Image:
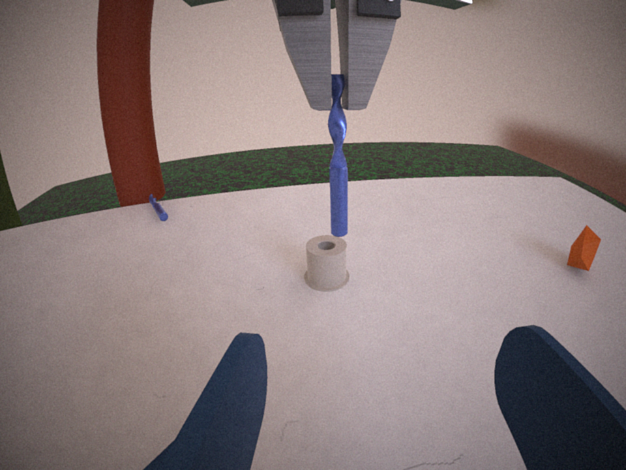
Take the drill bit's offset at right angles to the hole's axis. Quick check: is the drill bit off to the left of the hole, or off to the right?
It's off to the right.
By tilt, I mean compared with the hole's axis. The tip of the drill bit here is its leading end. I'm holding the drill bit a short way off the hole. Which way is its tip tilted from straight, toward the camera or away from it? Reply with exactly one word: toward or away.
toward
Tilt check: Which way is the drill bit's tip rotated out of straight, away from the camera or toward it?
The tip is rotated 3° toward the camera.
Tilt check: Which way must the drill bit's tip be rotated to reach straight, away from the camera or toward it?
The tip must be rotated 3° away from the camera.
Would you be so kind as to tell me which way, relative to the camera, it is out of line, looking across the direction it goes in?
Toward the camera
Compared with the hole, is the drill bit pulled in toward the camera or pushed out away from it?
Pulled in
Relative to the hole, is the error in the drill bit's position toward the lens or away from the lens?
Toward the lens
